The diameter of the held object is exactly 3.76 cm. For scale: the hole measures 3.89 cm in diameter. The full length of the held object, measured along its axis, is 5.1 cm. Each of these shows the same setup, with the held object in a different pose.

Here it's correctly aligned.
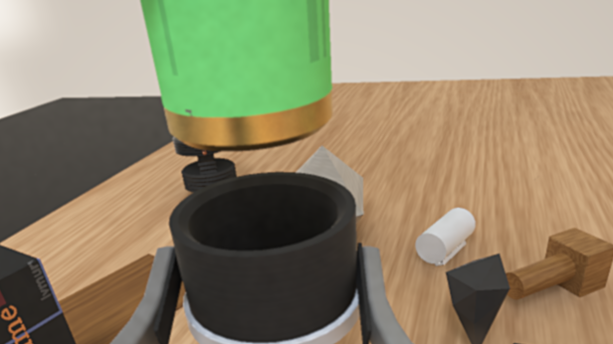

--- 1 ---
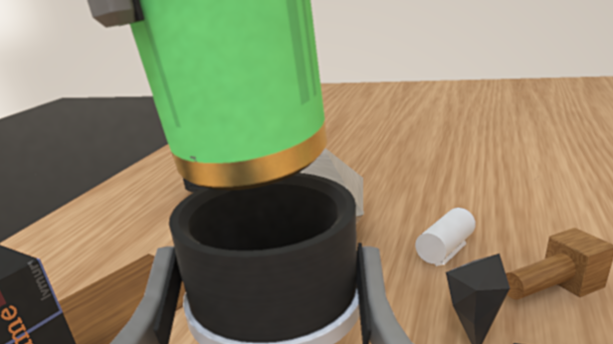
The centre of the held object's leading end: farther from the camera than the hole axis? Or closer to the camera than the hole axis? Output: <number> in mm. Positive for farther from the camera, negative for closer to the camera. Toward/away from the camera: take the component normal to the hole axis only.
3.9

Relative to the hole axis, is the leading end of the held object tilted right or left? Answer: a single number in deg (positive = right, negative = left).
5
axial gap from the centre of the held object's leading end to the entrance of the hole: 12.2 mm

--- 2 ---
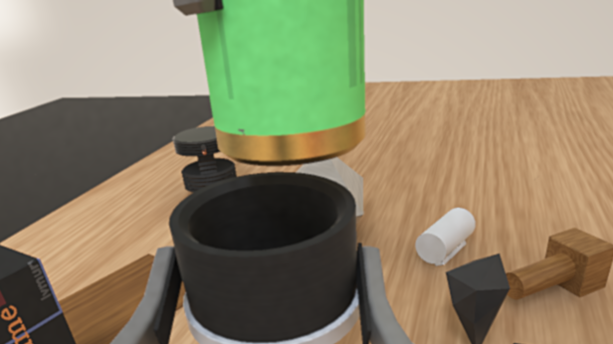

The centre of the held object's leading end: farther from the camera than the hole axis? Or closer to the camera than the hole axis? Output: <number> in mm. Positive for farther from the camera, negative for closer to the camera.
8.7

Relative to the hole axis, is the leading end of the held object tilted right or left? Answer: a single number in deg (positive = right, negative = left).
0
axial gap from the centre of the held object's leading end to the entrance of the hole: 12.4 mm

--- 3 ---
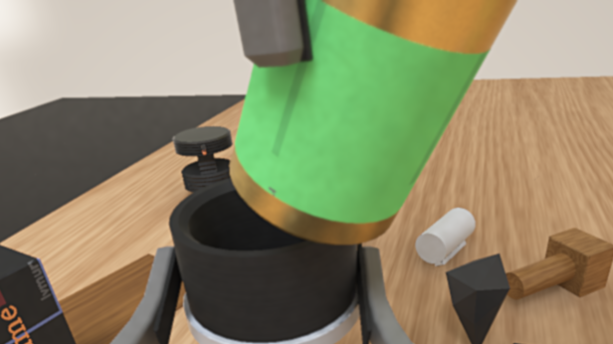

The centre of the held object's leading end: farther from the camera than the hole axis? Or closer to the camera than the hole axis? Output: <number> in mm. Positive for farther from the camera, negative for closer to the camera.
-14.6

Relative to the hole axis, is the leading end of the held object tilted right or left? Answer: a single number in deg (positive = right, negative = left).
-20
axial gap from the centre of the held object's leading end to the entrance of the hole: 9.7 mm

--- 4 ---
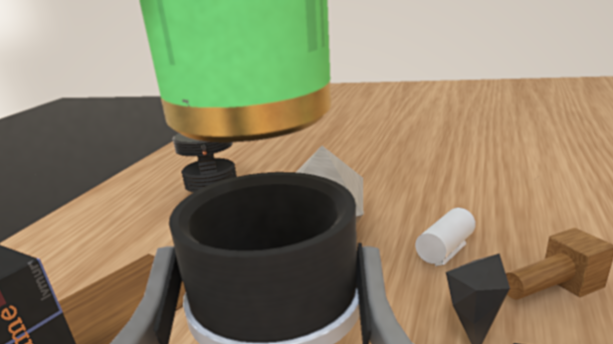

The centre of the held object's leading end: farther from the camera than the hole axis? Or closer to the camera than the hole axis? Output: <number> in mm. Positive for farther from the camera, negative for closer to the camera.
0.3

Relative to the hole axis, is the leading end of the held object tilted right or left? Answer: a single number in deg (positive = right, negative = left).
0
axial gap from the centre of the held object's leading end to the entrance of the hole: 22.9 mm

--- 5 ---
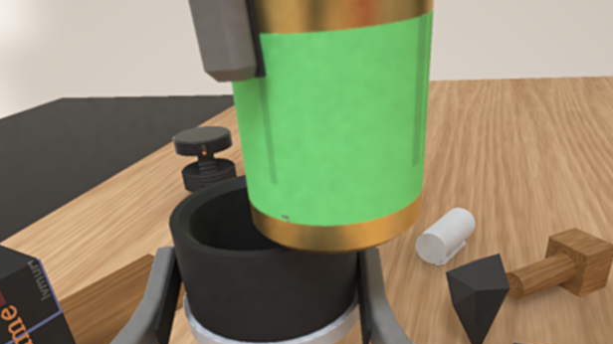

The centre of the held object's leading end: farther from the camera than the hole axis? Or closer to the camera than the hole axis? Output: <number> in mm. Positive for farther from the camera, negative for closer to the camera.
-14.6

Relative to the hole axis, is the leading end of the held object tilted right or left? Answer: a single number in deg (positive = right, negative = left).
1
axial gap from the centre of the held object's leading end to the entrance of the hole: 3.8 mm

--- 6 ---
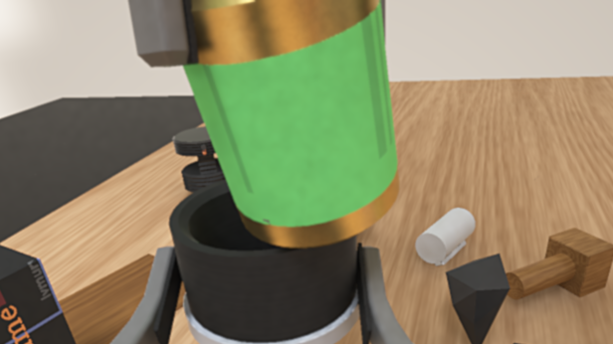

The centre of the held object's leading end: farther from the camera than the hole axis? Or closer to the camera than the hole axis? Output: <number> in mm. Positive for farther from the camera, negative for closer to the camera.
-8.6

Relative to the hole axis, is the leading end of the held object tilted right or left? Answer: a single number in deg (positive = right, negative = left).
9
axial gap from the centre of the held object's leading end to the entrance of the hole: 4.5 mm
